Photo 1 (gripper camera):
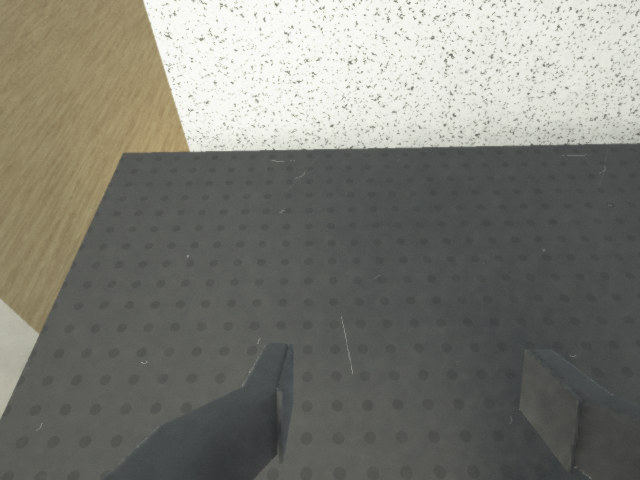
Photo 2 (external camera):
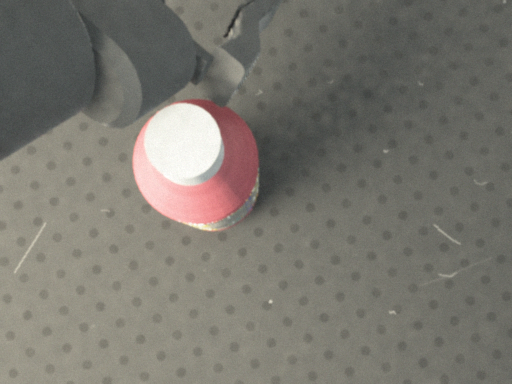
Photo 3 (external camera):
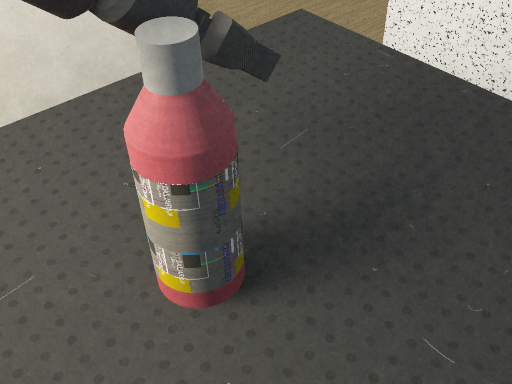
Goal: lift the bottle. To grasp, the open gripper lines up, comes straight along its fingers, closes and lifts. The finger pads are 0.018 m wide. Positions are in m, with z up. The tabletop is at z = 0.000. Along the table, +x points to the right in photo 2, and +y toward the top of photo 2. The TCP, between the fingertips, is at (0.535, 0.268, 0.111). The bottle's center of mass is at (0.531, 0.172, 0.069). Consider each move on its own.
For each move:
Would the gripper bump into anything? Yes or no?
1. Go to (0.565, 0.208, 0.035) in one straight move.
Yes
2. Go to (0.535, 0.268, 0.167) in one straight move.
No
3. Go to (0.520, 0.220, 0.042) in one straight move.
Yes
